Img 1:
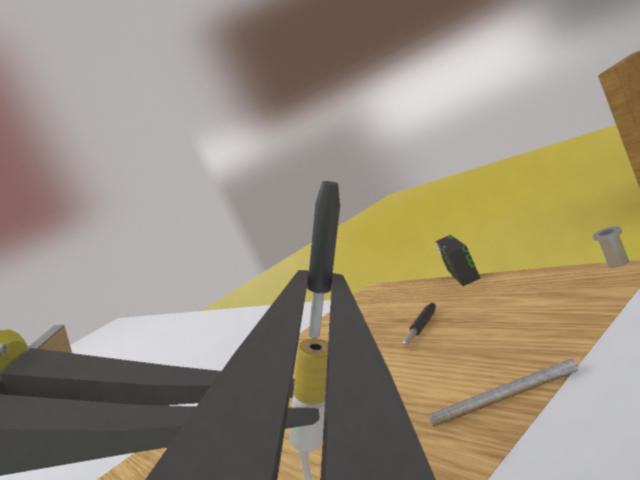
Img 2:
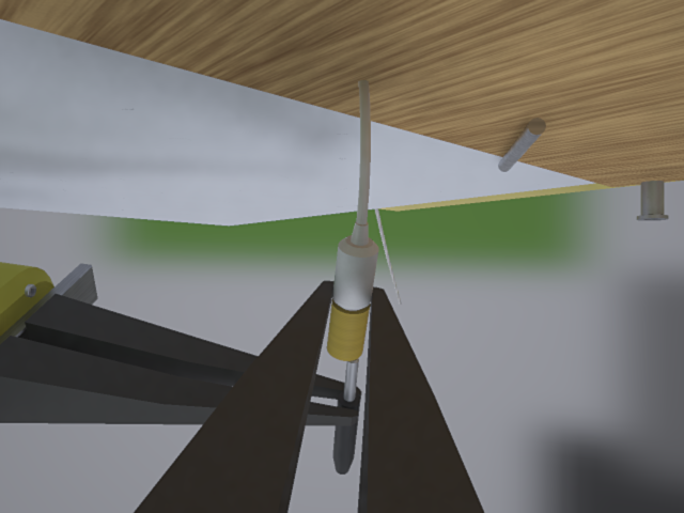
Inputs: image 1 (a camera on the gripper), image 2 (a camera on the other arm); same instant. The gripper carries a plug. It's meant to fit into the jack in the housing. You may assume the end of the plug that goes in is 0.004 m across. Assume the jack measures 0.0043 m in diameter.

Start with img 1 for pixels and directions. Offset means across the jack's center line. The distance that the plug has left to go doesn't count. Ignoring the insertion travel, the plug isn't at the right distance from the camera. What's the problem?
It's too far from the camera.
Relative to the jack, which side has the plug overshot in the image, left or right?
Left
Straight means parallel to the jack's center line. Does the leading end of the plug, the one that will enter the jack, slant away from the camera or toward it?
toward
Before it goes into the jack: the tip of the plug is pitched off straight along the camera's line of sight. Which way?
Toward the lens
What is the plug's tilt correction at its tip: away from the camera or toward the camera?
The tip needs 2° away from the camera.
